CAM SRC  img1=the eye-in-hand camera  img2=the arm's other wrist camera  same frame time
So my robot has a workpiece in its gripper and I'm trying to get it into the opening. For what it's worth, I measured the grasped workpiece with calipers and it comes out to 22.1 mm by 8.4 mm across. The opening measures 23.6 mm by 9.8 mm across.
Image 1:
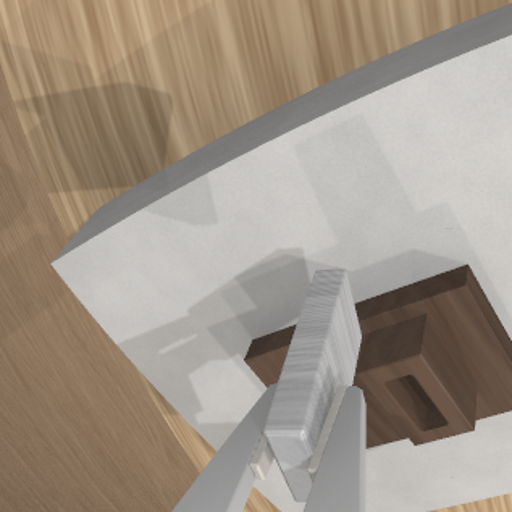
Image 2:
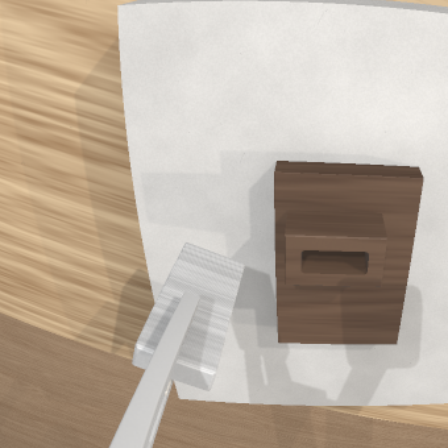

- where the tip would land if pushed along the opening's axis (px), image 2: [213, 257]
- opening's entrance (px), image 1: [417, 404]
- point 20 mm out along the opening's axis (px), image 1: [409, 457]
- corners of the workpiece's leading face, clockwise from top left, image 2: [187, 243], [243, 263], [237, 278], [183, 258]
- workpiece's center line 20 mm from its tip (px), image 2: [200, 293]
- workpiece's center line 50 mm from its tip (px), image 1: [302, 453]
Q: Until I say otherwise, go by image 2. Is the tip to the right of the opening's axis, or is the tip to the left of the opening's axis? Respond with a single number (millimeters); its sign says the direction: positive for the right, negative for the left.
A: -42.3
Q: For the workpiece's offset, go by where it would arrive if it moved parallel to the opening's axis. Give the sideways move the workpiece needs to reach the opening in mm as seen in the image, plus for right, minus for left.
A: +42.3 mm
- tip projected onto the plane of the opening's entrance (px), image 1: [341, 298]
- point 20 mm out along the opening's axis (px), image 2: [336, 299]
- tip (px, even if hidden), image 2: [212, 261]
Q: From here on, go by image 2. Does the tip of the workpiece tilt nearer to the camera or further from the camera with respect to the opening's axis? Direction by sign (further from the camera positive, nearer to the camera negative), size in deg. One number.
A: 4
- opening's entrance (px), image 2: [334, 262]
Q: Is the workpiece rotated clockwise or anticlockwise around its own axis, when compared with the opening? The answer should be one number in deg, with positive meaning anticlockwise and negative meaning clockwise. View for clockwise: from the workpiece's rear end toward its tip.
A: -20
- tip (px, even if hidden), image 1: [339, 303]
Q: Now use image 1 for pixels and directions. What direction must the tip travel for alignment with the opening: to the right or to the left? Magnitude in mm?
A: right, 27.0 mm
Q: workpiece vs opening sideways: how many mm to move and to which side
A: 27.0 mm, right
